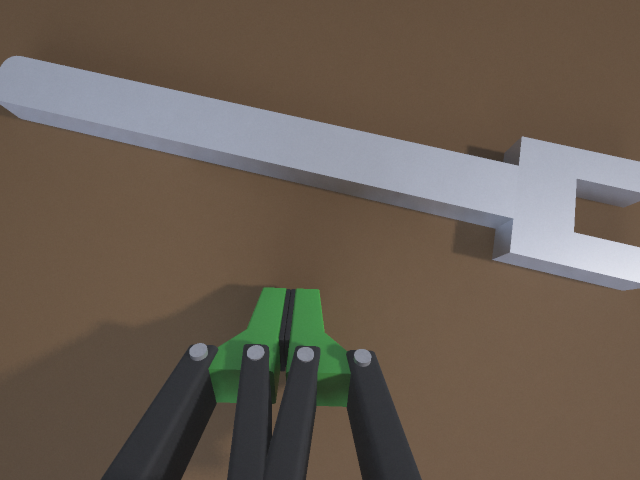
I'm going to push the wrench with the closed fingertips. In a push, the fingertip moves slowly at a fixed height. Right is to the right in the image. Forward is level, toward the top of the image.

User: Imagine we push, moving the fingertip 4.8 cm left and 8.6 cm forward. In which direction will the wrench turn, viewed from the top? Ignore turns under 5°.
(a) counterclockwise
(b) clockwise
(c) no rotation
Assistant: b

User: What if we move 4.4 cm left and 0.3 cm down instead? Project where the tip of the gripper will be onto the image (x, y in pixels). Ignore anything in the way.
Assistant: [168, 305]

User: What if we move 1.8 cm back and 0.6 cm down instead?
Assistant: [292, 357]
